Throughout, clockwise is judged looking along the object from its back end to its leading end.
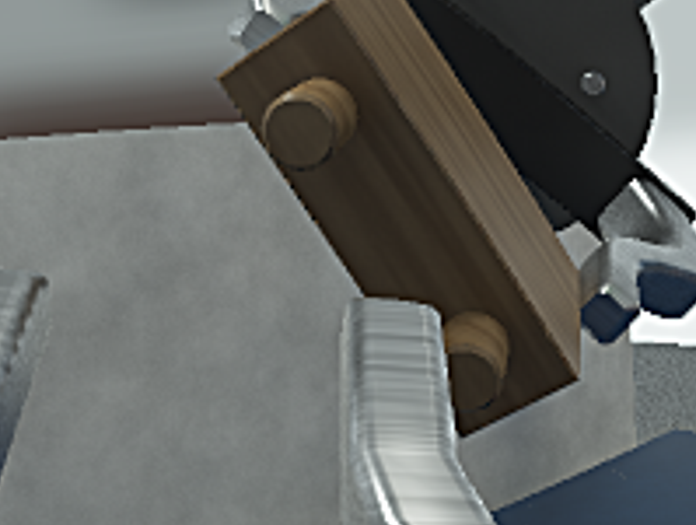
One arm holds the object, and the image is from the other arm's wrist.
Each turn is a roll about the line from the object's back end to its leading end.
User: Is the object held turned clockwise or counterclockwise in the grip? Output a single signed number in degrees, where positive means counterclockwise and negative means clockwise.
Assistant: 17.9
